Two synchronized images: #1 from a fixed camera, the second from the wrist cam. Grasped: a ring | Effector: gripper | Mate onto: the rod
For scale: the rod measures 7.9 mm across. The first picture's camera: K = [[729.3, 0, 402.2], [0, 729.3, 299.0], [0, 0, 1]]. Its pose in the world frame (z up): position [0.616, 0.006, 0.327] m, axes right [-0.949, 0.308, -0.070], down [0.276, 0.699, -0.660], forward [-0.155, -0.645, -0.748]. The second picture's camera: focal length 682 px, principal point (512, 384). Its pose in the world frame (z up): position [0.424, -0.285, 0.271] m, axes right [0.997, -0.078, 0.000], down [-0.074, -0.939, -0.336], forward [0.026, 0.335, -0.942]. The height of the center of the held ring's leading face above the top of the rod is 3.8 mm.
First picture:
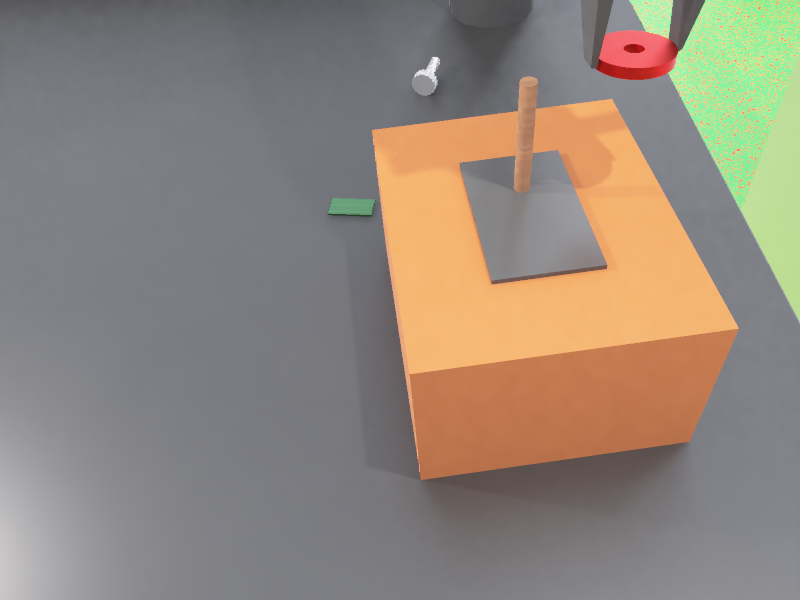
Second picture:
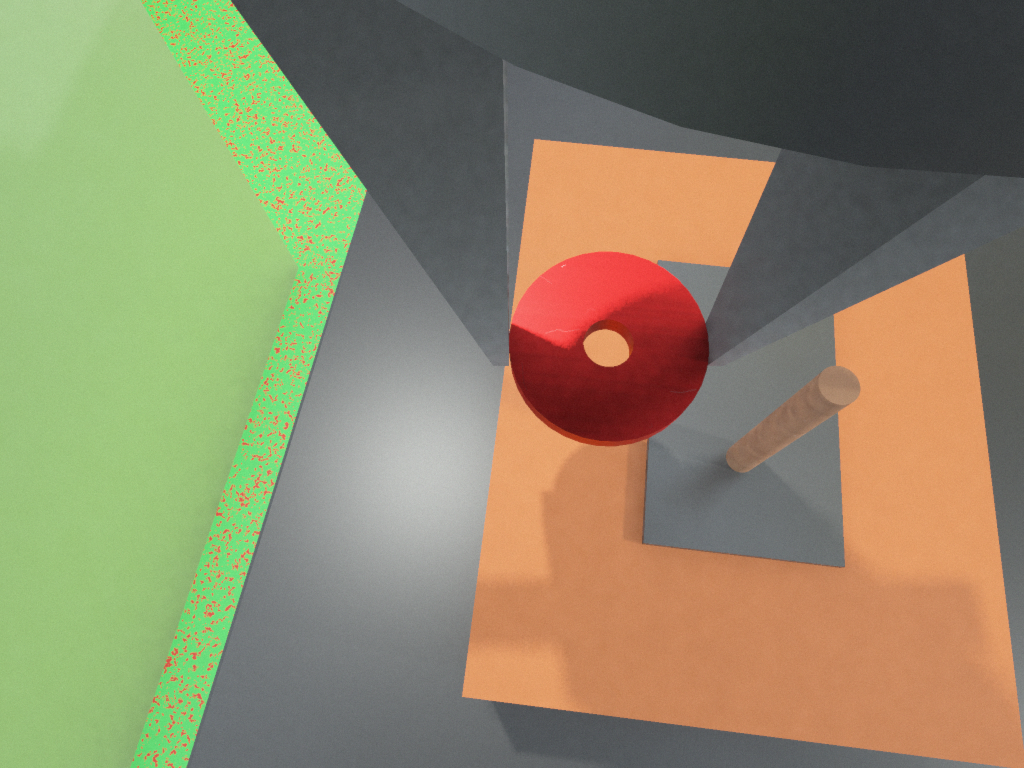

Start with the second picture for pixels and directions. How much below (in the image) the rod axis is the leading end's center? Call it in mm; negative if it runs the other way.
-5.2
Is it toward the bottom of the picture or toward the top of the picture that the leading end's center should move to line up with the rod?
Down
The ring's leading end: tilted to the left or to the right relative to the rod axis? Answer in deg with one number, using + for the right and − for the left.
+1
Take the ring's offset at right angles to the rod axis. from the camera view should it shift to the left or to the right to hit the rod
to the right
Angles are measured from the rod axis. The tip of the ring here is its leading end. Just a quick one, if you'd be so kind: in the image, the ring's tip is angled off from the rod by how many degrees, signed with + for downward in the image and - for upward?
-5°
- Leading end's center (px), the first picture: (632, 60)
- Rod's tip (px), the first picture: (528, 81)
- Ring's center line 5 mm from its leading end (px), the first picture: (633, 49)
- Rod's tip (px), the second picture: (839, 385)
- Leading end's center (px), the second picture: (605, 352)
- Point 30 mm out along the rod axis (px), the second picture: (930, 317)
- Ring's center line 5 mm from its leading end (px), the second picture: (608, 343)
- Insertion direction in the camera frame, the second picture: [0.00, 0.34, 0.94]
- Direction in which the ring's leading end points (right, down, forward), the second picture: [0.03, 0.26, 0.97]
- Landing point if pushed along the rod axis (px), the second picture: (602, 359)
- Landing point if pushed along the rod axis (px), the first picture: (630, 68)
